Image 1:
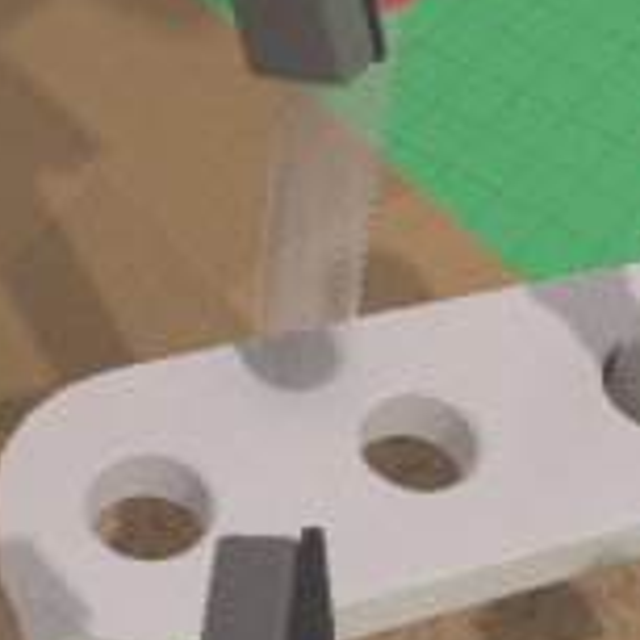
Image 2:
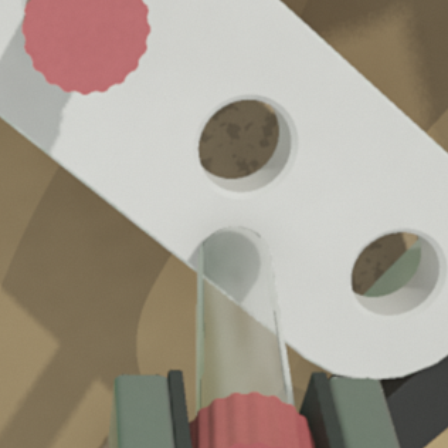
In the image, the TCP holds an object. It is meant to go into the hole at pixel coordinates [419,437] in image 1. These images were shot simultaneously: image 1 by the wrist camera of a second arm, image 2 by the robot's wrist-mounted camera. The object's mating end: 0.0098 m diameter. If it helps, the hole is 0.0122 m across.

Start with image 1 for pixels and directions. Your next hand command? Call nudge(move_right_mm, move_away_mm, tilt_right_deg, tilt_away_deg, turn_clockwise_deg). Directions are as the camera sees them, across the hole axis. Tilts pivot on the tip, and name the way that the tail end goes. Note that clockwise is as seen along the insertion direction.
nudge(13.4, -5.6, 3, -10, 0)
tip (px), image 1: (300, 360)
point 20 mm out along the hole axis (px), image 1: (456, 306)
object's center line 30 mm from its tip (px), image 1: (332, 109)
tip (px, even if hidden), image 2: (233, 257)
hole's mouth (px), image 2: (245, 148)
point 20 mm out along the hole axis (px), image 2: (280, 187)
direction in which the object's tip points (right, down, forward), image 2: [0.13, -0.49, 0.86]
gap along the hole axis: 0.9 mm
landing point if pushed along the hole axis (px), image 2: (232, 255)
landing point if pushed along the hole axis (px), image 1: (299, 366)

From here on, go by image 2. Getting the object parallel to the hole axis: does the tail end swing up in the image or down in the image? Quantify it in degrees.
up, 6.1°

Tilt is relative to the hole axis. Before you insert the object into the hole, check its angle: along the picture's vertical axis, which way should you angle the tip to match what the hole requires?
Down
